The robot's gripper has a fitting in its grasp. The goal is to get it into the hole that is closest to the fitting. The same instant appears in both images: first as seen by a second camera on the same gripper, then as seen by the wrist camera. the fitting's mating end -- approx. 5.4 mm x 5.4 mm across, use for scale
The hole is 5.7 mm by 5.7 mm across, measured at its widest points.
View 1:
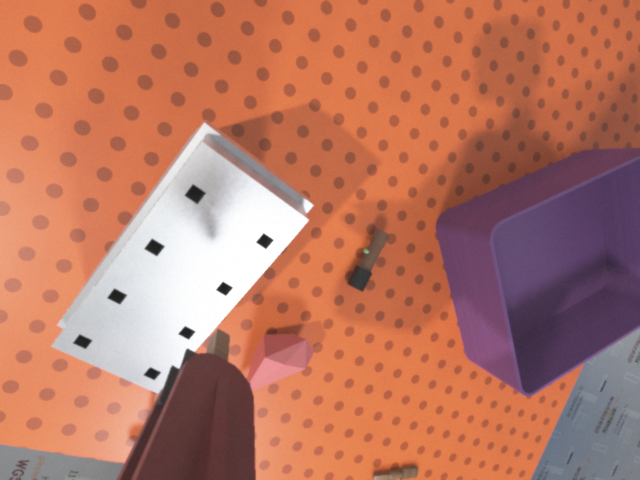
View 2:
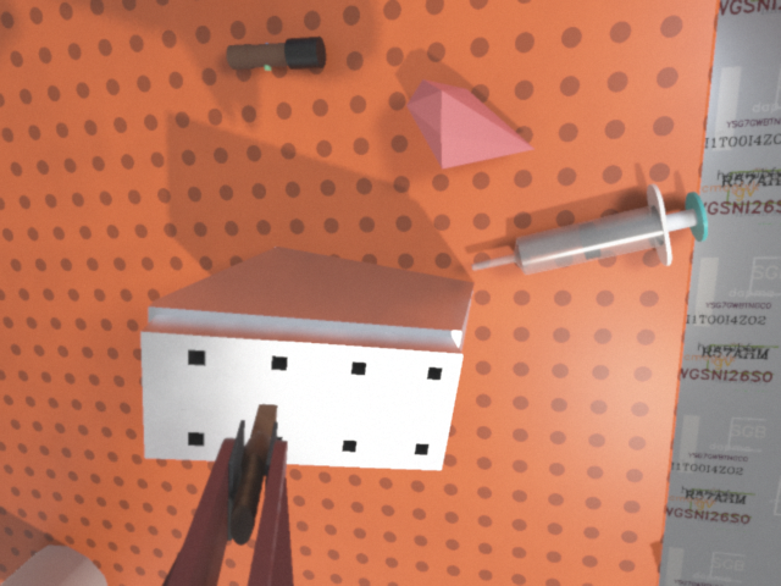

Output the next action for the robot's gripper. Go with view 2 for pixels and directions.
It's lined up and straight, so slide it straight in.
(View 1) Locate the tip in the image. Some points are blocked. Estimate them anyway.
(219,333)
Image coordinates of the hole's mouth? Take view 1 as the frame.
(224,288)
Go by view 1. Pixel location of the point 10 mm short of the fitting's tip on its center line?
(217,352)
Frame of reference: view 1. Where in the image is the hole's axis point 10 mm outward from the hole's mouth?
(222,302)
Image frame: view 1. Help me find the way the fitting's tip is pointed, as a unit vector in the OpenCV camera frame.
[-0.15, -0.43, 0.89]
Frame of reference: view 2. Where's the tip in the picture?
(268,409)
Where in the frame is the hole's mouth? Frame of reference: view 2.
(279,363)
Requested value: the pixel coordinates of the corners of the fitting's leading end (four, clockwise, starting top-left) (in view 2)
(263,403), (275,404), (274,414), (262,413)
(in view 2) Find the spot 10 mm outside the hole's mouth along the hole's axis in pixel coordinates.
(276,377)
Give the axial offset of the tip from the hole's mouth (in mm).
30 mm
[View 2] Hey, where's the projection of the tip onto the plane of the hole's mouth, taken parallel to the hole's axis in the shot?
(279,362)
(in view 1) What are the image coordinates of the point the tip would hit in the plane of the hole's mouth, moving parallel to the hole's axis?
(224,289)
